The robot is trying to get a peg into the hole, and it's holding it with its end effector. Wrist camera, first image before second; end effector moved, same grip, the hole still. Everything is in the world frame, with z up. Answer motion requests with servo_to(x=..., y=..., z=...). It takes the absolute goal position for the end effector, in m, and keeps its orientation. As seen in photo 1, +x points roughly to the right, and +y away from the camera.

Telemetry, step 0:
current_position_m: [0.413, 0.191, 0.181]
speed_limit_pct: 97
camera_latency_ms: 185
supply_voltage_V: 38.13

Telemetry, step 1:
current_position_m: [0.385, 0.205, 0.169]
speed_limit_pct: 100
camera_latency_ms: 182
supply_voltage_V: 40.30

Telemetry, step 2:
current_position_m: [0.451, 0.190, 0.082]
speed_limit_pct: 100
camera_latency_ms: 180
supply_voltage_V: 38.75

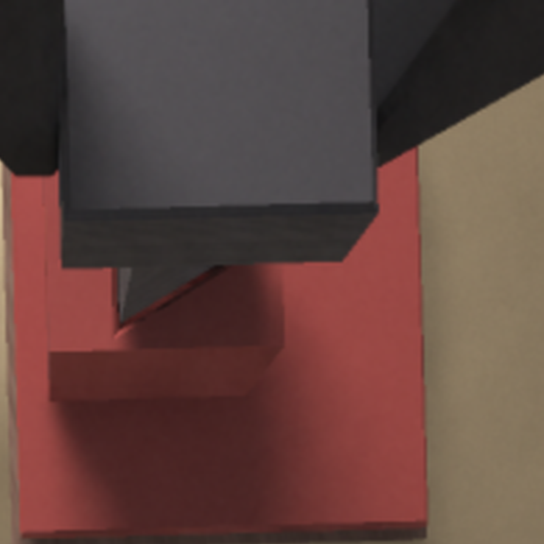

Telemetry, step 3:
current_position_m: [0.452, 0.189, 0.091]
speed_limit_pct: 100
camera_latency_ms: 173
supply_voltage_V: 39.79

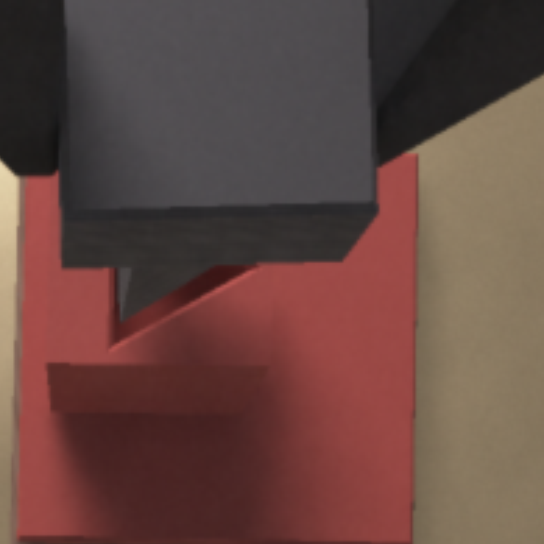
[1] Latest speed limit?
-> 100%
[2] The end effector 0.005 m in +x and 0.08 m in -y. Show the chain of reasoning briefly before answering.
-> Now at [0.452, 0.189, 0.091]
Move by [0.005, -0.080, 0.000]
x: 0.452 + 0.005 = 0.457
y: 0.189 - 0.080 = 0.109
z: 0.091 + 0.000 = 0.091
Answer: servo_to(x=0.457, y=0.109, z=0.091)
